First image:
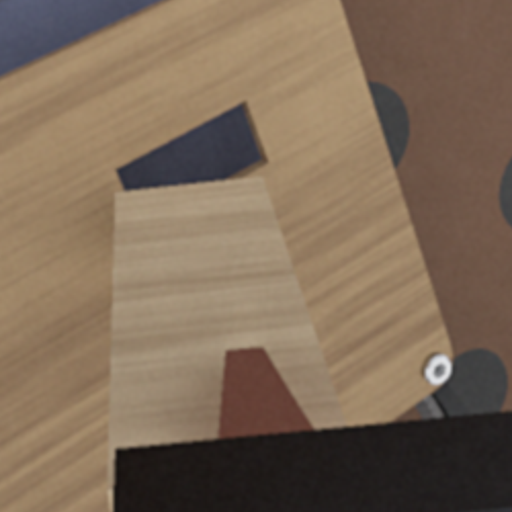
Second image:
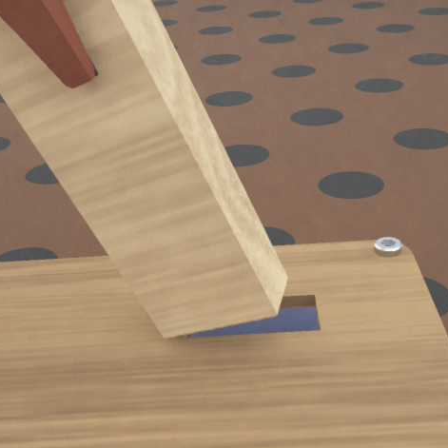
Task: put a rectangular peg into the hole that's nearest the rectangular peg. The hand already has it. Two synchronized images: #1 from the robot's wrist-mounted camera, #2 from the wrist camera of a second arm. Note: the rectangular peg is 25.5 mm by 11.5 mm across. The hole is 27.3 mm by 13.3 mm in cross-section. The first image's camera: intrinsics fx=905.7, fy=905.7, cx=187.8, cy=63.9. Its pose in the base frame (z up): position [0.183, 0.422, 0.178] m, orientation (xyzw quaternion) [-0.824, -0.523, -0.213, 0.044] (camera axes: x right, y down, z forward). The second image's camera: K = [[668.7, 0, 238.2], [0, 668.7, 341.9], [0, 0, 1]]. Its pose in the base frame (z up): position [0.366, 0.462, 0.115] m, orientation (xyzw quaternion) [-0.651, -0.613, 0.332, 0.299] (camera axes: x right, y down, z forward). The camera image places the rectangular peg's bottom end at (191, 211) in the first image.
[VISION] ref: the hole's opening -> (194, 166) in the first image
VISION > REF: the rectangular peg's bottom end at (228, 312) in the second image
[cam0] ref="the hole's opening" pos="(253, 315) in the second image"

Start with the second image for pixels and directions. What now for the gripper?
Tilt the rectangular peg's back end 21 degrees right, pivoting on its tip. Roll it 15 degrees counterclockwise, as seen from its back end. Shift the rectangular peg 5 mm right and 5 mm away from the camera. Then guide it straight in.
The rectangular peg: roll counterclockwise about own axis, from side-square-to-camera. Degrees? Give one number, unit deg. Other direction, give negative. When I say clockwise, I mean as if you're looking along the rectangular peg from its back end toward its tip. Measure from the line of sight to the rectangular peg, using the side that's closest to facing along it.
-32
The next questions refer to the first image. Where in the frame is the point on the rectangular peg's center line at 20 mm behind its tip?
(200, 270)
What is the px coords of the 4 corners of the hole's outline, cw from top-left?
(114, 169), (246, 100), (269, 162), (142, 233)
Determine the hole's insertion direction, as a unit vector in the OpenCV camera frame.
[-0.40, -0.15, 0.91]
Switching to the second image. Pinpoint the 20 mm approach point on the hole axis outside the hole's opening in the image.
(248, 231)
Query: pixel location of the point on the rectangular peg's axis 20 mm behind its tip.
(181, 232)
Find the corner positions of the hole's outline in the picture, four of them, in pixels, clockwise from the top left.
(191, 301), (314, 294), (320, 330), (187, 337)
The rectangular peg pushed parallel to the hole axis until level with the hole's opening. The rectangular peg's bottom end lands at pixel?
(229, 331)
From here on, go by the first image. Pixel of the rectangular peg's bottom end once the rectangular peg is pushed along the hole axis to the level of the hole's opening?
(181, 203)
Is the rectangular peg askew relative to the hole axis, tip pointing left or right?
right
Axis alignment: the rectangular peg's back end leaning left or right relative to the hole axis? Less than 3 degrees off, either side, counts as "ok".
left
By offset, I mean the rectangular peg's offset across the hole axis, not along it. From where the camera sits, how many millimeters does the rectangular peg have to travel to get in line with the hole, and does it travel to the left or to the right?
3 mm, to the right
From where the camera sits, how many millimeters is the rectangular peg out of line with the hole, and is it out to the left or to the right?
3 mm, to the left
